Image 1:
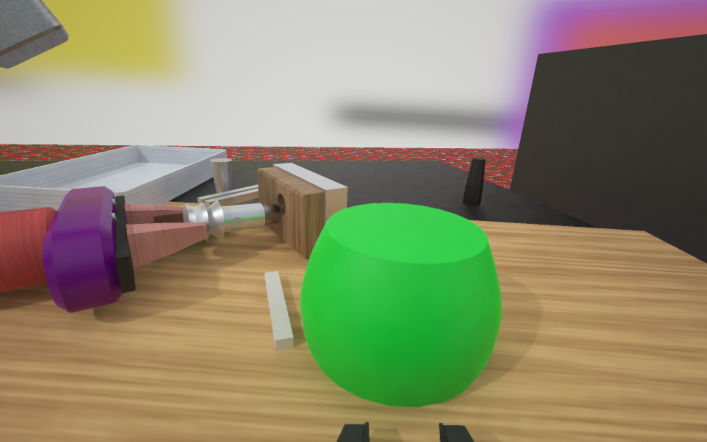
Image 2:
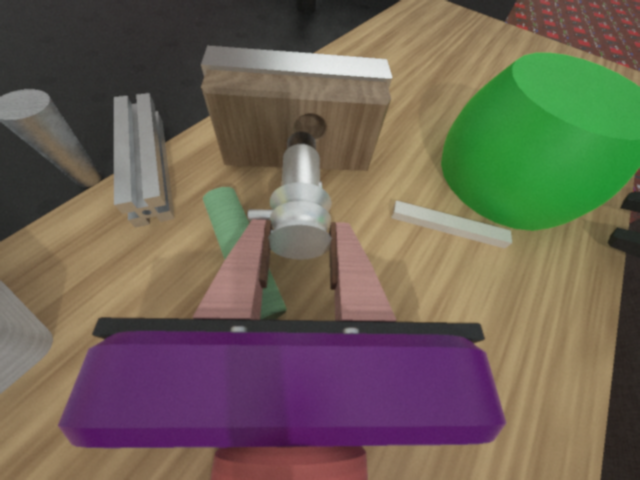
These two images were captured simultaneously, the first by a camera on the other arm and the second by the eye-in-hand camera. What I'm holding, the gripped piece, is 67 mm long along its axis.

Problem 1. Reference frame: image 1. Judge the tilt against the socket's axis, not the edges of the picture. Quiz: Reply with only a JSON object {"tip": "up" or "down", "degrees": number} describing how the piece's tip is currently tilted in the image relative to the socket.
{"tip": "down", "degrees": 2.6}
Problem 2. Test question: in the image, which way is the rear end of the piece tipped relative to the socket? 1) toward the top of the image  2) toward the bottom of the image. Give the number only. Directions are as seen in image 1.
1
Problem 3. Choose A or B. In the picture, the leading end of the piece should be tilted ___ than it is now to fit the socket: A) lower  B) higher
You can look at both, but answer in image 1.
B
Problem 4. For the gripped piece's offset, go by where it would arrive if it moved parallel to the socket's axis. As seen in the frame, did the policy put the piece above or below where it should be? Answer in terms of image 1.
Below
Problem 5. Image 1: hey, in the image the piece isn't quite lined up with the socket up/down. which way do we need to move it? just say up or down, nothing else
up
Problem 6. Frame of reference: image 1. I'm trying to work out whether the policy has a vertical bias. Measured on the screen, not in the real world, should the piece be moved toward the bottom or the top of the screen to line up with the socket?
Top
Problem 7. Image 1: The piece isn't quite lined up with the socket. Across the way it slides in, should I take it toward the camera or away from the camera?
toward
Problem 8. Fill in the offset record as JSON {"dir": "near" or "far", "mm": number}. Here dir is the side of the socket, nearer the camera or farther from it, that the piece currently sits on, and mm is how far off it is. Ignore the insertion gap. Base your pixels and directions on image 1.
{"dir": "far", "mm": 7.3}
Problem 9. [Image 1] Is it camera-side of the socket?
No.
